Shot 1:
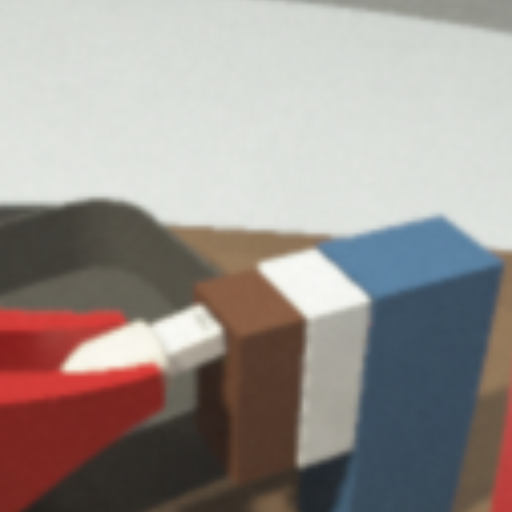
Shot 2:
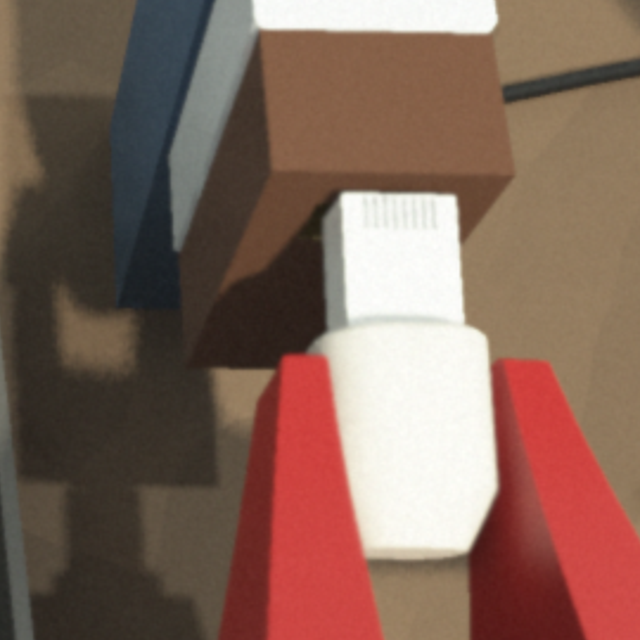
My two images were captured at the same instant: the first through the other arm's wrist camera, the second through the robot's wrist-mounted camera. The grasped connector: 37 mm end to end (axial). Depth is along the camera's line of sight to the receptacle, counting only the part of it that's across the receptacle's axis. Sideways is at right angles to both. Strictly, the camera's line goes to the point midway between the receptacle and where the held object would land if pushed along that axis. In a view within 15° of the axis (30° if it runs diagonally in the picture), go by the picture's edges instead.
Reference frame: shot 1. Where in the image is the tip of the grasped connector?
(213, 328)
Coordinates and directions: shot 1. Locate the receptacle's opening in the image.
(215, 341)
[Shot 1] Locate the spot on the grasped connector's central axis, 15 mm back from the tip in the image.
(157, 352)
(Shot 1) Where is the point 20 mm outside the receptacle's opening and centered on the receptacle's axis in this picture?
(139, 363)
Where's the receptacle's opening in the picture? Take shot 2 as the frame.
(361, 222)
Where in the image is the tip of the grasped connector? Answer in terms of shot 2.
(387, 206)
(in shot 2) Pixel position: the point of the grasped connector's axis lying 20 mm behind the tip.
(397, 388)
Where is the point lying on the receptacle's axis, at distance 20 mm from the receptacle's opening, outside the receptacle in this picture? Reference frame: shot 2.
(380, 389)
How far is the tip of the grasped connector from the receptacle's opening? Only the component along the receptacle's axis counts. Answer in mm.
1.0 mm
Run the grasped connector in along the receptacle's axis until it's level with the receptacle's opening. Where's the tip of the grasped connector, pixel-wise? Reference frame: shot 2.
(386, 198)
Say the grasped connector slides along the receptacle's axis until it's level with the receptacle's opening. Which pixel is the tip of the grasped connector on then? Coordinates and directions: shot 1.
(217, 327)
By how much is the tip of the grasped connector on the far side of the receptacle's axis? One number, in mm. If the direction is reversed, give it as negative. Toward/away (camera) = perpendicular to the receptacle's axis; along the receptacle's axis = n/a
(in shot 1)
-3.8
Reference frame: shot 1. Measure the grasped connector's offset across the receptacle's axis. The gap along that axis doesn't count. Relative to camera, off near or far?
Near
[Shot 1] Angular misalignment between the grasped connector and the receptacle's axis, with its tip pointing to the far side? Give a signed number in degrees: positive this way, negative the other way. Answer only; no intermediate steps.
-6
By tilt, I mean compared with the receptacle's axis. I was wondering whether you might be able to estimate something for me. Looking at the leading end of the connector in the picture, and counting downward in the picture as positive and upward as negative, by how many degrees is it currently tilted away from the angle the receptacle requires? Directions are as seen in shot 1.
-7°
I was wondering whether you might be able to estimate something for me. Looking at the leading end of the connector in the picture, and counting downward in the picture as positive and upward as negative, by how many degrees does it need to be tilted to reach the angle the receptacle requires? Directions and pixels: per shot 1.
+7°
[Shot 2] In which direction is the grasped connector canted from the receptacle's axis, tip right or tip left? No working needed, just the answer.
right
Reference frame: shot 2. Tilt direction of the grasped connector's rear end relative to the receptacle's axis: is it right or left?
left
